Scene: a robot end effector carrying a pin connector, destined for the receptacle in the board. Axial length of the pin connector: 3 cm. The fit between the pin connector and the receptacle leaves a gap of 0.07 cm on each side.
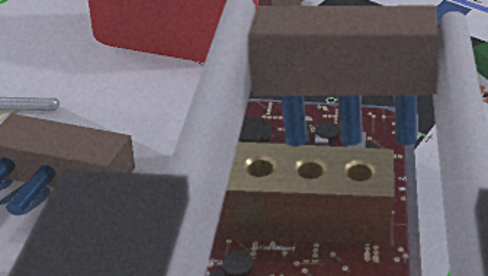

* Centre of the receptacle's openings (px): (310, 168)
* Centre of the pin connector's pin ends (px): (351, 139)
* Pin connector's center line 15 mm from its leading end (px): (348, 81)
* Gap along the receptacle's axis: 20 mm
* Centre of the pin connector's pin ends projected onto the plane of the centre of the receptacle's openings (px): (346, 204)
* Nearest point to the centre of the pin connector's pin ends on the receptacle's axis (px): (313, 104)

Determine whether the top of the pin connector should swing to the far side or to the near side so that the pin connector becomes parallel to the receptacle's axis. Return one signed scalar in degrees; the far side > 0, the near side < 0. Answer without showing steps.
-4

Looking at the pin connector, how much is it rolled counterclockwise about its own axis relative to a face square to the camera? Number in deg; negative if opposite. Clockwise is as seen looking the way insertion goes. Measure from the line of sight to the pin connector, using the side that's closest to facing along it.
-6

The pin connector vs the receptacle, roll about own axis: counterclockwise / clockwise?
Clockwise

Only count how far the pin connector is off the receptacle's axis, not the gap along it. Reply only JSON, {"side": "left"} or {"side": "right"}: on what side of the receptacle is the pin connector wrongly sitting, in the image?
{"side": "right"}

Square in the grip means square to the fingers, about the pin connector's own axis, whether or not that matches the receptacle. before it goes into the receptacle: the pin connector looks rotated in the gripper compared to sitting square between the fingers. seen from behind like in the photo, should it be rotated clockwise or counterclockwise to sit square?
counterclockwise

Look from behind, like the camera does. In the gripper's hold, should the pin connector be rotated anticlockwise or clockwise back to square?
It should be rotated anticlockwise by 2 degrees.

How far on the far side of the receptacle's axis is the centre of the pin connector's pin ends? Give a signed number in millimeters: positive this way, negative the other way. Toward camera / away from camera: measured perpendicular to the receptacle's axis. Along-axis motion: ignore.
-12

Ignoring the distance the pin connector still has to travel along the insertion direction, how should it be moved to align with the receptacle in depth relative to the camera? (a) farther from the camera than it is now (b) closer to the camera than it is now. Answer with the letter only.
a

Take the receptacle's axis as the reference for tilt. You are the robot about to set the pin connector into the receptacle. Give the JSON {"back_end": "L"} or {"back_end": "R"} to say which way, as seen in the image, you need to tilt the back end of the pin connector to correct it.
{"back_end": "R"}
